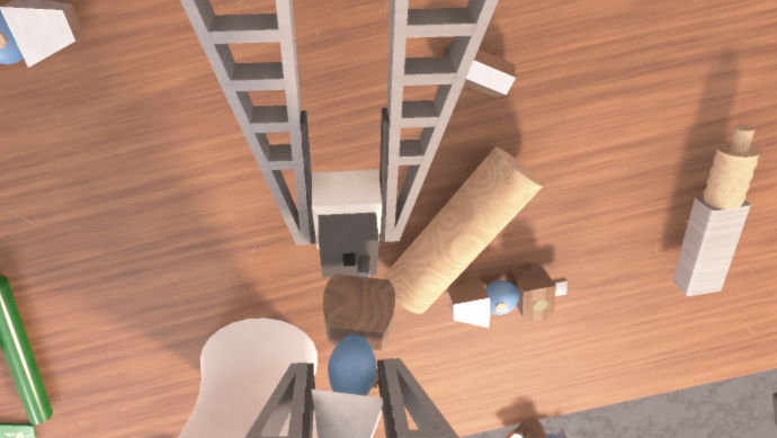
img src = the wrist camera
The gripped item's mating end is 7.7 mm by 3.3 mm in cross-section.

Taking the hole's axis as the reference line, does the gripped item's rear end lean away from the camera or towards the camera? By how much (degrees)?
Away, 1 deg
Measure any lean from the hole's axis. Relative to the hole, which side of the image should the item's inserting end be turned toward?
Left
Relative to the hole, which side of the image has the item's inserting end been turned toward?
Right
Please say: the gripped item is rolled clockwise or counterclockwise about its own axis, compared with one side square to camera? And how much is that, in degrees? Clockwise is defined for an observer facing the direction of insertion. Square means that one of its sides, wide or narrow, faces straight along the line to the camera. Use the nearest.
Counterclockwise, 2 deg
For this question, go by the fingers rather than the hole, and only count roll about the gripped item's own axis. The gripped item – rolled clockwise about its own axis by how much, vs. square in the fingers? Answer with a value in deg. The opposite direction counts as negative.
0
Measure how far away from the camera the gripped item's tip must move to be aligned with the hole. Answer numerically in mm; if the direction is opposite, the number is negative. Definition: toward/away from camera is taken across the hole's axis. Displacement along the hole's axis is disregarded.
-0.9
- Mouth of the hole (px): [349, 259]
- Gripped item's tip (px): [364, 262]
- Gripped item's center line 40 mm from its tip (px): [347, 409]
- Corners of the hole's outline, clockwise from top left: [342, 253], [355, 252], [355, 266], [343, 266]
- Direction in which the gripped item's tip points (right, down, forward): [0.12, -0.85, 0.51]
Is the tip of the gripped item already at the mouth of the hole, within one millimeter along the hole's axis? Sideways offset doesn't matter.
Yes
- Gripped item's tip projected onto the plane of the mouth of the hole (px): [364, 260]
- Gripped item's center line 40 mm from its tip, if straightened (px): [375, 409]
